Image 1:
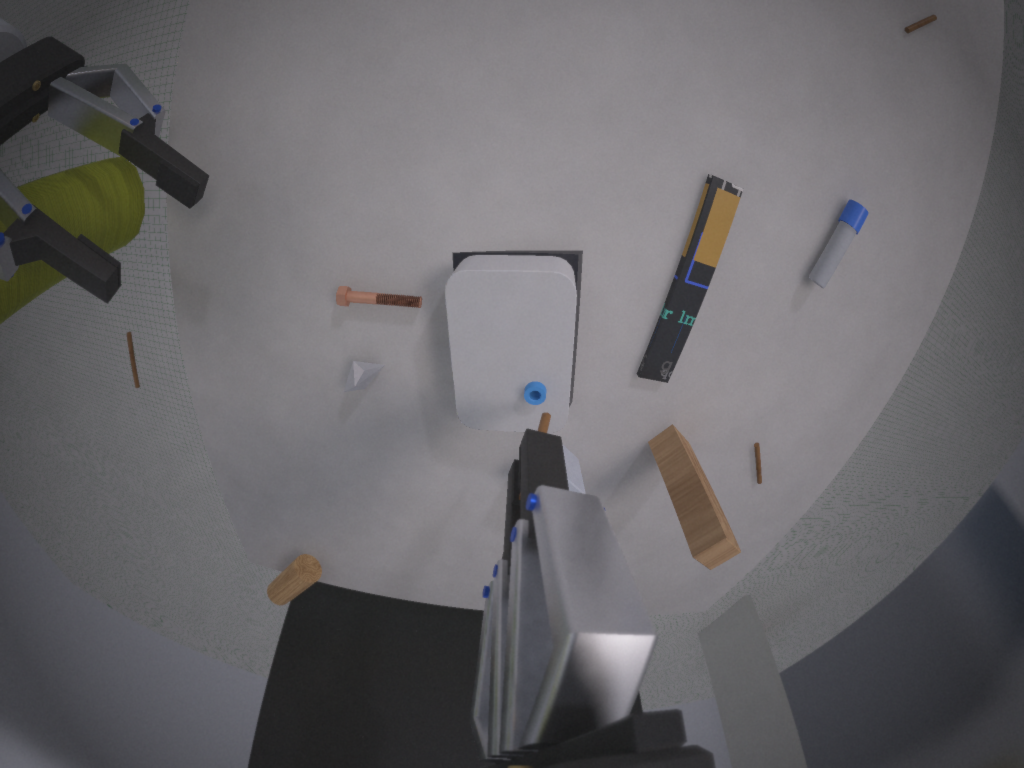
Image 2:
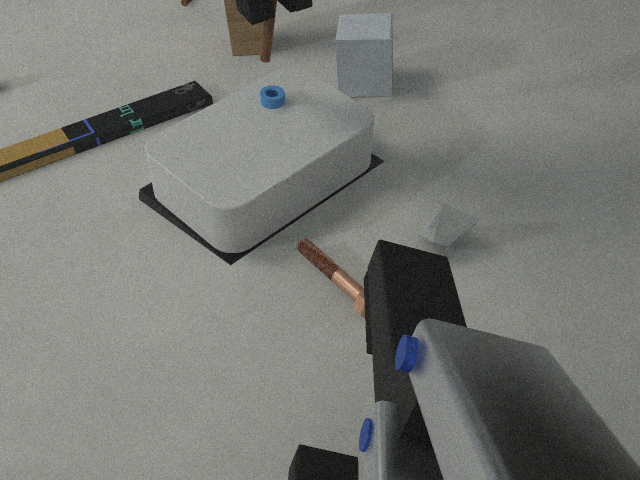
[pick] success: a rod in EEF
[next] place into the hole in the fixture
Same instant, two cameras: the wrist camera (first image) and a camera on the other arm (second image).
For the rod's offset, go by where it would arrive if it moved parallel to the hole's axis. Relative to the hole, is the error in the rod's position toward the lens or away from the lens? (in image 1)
Away from the lens

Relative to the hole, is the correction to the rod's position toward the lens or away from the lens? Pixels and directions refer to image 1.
Toward the lens
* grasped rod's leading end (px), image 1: (546, 416)
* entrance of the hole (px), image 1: (535, 396)
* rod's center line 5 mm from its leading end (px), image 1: (544, 423)
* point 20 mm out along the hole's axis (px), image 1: (532, 423)
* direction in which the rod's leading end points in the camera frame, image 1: [0.23, -0.58, 0.78]
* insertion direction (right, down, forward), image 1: [0.10, -0.54, 0.83]
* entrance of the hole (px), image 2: (272, 92)
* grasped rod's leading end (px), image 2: (265, 59)
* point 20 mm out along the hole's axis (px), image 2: (270, 50)
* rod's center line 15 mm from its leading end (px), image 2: (268, 27)
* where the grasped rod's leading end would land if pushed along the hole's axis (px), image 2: (266, 85)
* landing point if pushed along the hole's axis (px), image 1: (547, 399)
